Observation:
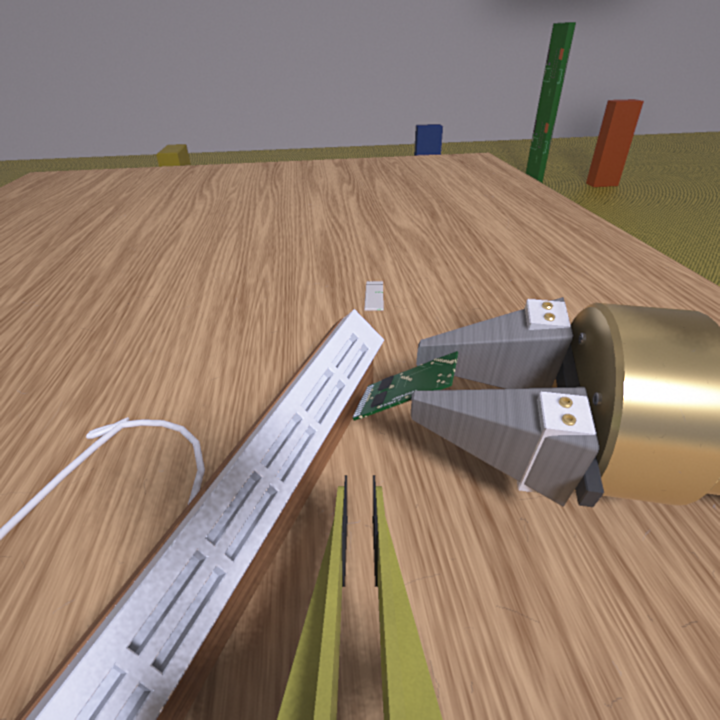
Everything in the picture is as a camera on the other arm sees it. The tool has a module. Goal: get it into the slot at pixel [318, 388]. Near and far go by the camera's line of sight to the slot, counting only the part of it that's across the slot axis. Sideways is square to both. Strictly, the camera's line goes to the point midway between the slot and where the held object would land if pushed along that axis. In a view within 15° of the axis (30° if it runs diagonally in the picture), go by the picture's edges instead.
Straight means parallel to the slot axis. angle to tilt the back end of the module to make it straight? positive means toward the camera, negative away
+10°
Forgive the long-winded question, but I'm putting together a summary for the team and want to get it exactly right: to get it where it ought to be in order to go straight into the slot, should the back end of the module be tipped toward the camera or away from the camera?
Toward
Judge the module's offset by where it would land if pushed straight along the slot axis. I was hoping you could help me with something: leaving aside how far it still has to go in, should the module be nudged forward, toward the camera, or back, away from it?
forward
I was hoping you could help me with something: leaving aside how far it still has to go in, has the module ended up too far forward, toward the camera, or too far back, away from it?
back
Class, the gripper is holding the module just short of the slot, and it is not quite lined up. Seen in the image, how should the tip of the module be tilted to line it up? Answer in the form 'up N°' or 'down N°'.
down 10°
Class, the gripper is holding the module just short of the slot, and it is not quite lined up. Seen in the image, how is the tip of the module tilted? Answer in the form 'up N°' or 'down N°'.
up 10°
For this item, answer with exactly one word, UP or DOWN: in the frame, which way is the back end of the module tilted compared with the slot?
DOWN
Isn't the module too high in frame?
No
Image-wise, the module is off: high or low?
Low
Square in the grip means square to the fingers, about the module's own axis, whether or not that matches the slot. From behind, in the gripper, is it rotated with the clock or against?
with
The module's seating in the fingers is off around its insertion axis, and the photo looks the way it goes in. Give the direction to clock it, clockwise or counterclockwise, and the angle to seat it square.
counterclockwise, 15°
